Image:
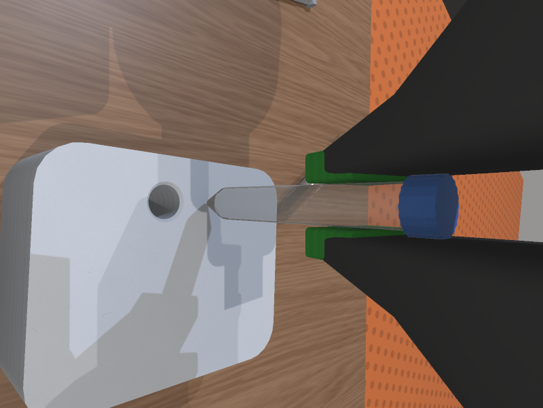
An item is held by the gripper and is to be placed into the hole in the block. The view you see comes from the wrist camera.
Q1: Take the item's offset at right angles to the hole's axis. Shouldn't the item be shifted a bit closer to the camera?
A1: Yes
